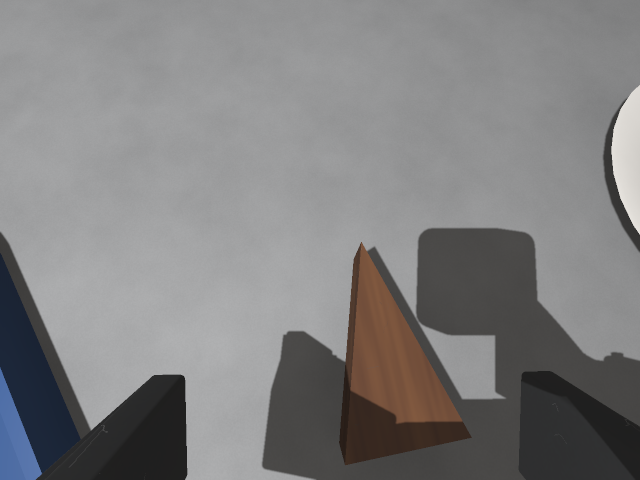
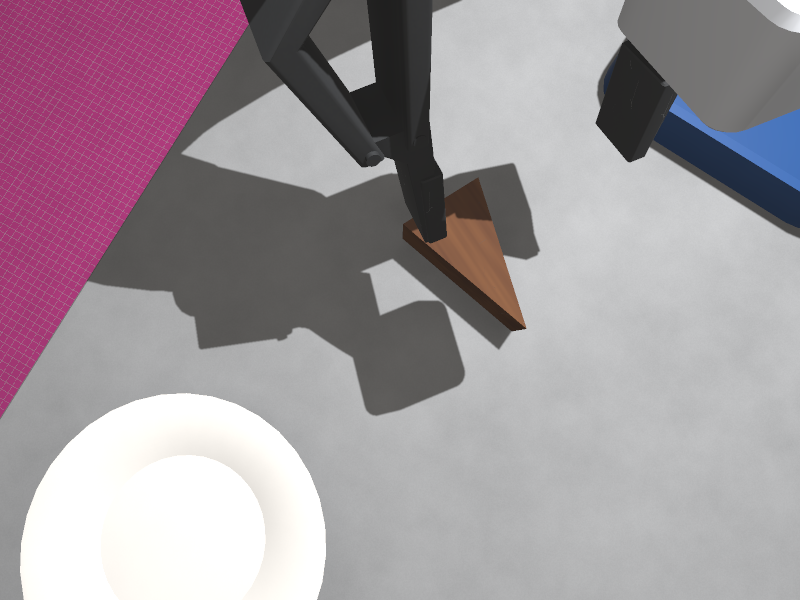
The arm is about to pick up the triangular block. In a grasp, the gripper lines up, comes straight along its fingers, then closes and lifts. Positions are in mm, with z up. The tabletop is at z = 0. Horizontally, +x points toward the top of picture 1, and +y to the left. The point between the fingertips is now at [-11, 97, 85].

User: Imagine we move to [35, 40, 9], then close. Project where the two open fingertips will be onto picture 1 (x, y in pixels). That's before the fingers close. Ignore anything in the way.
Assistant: [366, 290] and [533, 290]

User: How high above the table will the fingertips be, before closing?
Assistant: 9 mm

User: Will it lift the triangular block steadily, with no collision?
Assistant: No

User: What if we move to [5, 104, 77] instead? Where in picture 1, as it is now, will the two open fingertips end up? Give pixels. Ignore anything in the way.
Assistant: [180, 358] and [472, 355]

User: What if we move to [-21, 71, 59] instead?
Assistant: [295, 444] and [559, 441]

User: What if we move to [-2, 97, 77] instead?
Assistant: [200, 385] and [497, 382]

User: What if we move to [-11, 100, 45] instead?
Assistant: [216, 402] and [448, 399]

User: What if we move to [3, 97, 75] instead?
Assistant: [204, 364] and [491, 362]

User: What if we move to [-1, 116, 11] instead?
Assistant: [203, 367] and [385, 366]

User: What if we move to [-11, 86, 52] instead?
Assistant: [254, 405] and [498, 402]
